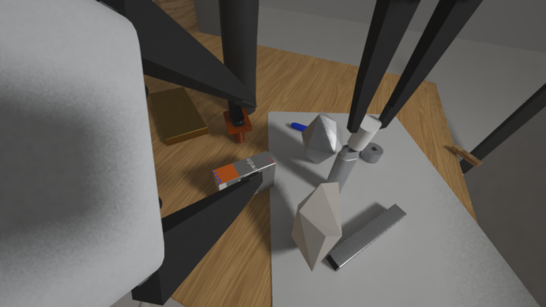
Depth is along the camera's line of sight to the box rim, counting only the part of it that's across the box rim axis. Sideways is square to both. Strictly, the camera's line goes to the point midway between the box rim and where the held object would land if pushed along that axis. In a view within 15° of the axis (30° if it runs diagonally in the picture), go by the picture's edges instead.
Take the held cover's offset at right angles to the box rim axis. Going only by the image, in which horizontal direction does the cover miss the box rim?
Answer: Rightward
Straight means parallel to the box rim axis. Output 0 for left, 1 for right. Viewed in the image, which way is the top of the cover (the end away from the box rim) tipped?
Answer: 1
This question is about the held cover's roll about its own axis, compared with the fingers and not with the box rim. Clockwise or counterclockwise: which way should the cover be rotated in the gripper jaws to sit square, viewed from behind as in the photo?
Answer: Clockwise
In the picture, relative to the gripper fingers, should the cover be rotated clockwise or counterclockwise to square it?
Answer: It should be rotated clockwise.
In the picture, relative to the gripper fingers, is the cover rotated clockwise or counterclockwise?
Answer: It's rotated counterclockwise.
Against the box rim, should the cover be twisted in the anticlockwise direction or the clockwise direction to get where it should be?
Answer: clockwise
